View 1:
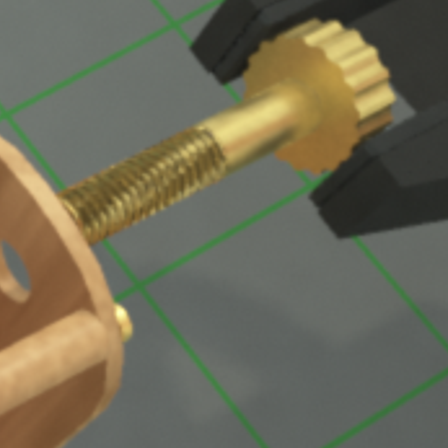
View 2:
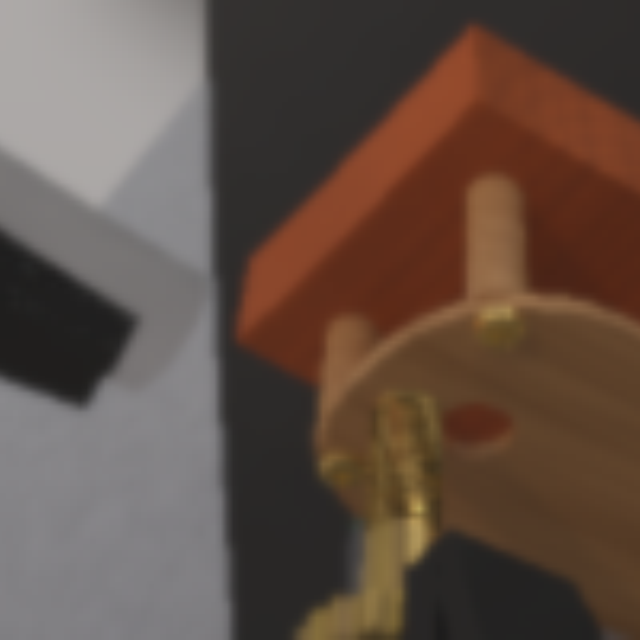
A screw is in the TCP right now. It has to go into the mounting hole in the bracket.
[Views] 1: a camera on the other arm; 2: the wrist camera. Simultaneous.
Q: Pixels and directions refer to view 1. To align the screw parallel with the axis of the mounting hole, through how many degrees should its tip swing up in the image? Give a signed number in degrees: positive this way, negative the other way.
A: 0

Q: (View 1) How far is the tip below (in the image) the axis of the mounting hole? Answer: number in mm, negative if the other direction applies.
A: -1.4

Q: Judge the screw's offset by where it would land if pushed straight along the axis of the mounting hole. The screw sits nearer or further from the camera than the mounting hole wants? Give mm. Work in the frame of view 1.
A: Nearer, 6.7 mm.
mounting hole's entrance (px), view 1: [23, 262]
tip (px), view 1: [60, 226]
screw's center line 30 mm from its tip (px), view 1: [312, 99]
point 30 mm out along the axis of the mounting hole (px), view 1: [264, 139]
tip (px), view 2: [407, 411]
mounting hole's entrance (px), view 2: [474, 430]
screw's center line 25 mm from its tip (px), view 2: [400, 617]
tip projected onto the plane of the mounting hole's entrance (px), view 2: [407, 400]
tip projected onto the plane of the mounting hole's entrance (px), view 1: [47, 233]

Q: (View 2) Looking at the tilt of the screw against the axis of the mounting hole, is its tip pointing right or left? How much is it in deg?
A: 0°

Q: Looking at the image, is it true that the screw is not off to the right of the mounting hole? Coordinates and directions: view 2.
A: Yes
